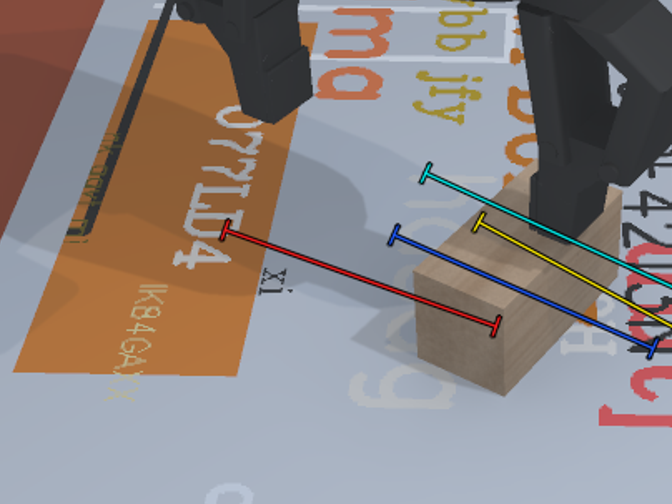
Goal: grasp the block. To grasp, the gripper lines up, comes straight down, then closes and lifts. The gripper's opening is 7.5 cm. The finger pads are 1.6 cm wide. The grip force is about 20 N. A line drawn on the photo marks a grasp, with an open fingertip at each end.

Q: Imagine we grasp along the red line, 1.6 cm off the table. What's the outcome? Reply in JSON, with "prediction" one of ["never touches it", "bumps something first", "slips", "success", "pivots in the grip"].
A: {"prediction": "bumps something first"}
